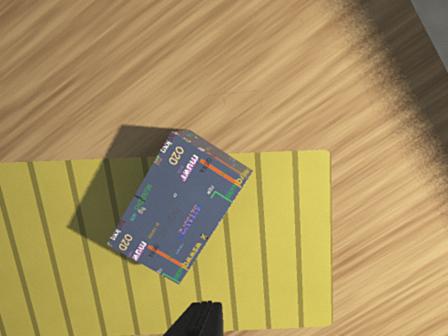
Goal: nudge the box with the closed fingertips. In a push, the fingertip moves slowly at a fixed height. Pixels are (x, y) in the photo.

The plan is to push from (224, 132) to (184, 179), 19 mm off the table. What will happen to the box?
It slides, and turns counterclockwise by about 15° (seen from above).
